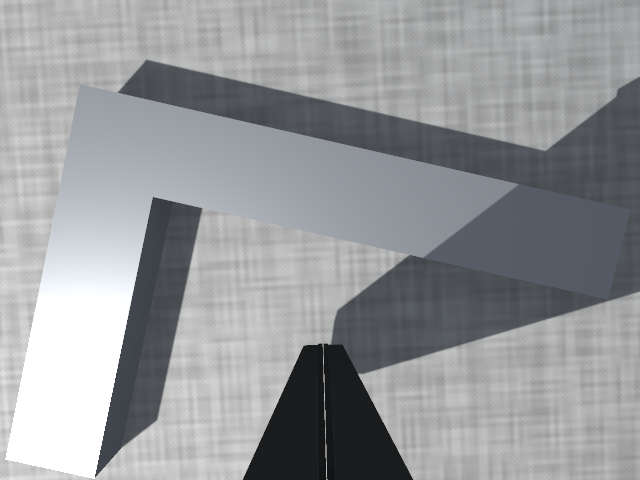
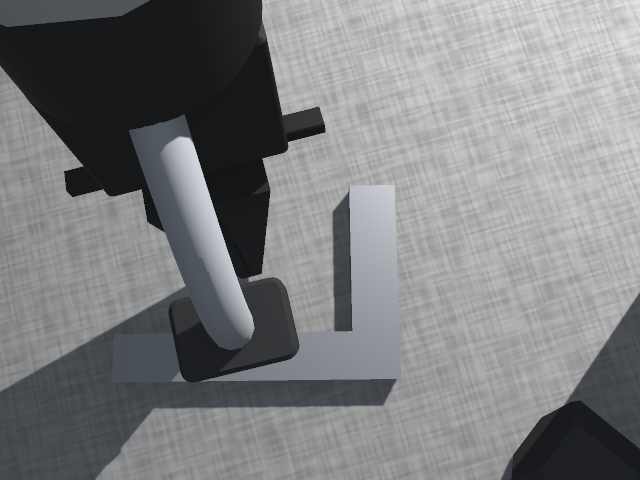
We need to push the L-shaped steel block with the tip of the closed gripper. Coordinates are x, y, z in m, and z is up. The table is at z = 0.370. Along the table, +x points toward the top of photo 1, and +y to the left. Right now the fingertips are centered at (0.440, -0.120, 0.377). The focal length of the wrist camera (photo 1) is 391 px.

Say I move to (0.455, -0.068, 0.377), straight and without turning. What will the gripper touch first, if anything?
The L-shaped steel block

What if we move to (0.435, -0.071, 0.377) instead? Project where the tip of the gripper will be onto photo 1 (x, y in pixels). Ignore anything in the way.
(149, 387)
